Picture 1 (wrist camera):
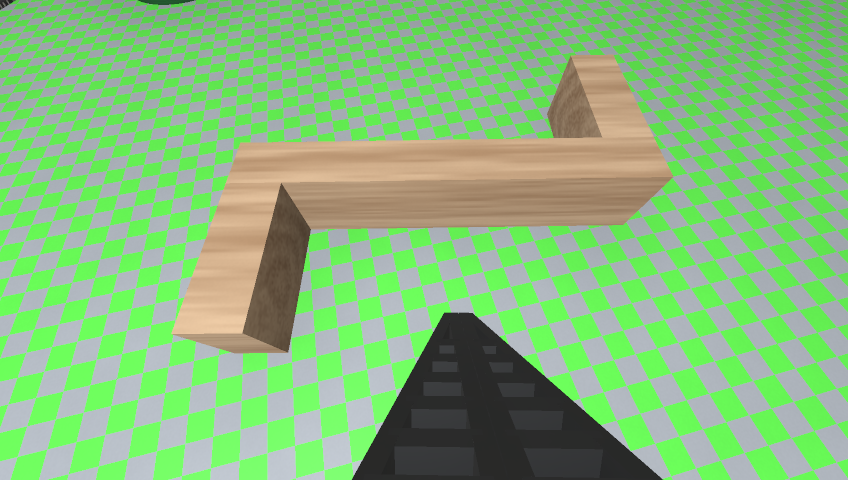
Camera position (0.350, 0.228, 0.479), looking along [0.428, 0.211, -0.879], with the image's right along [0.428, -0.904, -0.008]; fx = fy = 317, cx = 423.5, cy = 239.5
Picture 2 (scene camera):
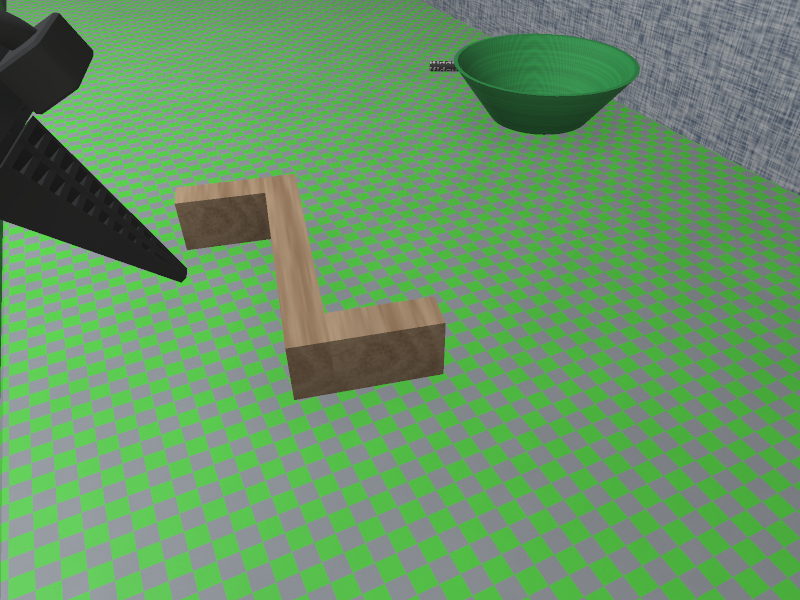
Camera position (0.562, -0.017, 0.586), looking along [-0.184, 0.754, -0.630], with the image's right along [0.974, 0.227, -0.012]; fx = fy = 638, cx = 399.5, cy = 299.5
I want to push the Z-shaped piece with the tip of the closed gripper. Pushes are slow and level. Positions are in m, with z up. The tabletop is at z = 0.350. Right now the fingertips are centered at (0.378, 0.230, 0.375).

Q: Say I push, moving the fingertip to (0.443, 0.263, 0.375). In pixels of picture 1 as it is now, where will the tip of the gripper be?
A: (445, 154)

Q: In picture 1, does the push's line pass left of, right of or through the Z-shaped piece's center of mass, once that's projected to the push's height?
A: Through it

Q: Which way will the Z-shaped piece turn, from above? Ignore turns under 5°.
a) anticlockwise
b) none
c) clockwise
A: b
